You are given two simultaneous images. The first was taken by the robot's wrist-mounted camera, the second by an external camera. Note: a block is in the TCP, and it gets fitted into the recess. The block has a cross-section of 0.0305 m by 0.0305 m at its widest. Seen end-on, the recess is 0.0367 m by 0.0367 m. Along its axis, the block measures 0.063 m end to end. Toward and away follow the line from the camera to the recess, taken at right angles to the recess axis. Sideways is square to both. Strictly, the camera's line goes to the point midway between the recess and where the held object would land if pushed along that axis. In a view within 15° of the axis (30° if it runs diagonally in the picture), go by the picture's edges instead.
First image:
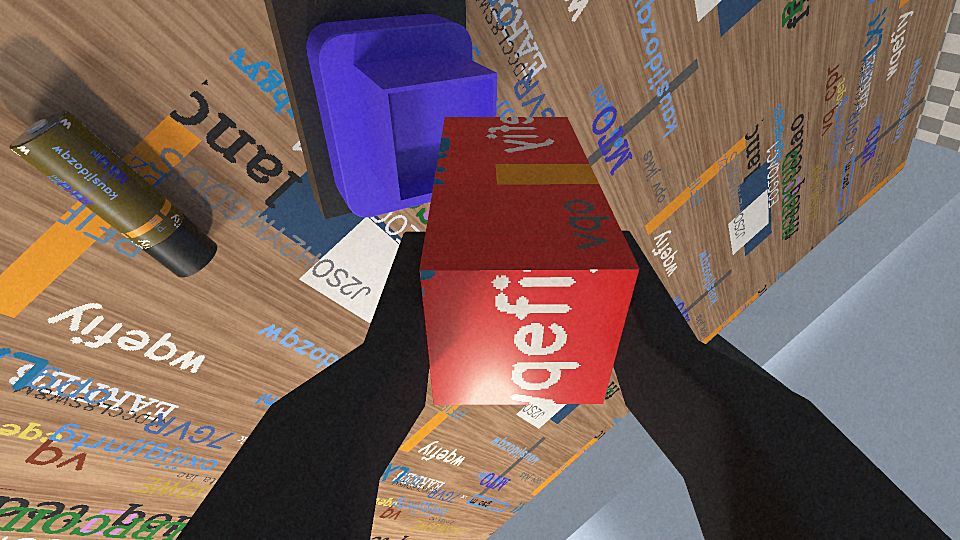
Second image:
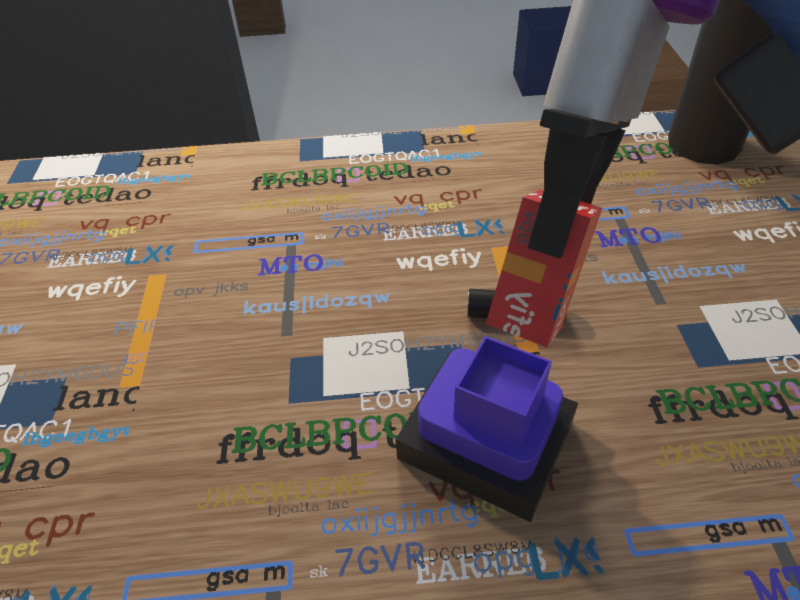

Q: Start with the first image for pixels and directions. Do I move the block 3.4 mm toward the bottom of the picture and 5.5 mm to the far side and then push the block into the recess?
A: Not yet. Tilt the block's back end 18° toward the top of the picture and 21° to the far side, pivoting on its tip. Then make that move, and guide it straight in.
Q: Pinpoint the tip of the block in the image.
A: [504, 173]
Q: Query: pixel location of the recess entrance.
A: [445, 140]
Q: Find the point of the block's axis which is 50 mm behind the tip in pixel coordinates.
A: [517, 294]
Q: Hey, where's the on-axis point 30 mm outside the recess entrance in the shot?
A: [488, 176]
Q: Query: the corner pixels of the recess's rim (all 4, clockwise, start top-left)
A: [387, 93], [493, 77], [491, 178], [400, 200]
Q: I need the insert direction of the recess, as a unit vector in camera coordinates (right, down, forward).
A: [-0.47, -0.55, 0.69]
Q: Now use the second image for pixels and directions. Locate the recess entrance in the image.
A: [504, 373]
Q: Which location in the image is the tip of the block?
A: [524, 325]
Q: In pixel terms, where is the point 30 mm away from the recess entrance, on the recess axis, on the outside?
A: [509, 338]
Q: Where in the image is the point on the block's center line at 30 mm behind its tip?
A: [542, 269]
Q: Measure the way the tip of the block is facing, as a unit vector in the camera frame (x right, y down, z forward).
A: [-0.21, 0.90, 0.38]
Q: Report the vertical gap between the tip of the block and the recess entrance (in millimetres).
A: 41.5 mm
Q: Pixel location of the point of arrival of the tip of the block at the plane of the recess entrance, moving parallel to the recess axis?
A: [516, 376]
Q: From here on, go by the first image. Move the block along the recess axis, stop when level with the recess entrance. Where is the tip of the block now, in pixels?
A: [440, 123]
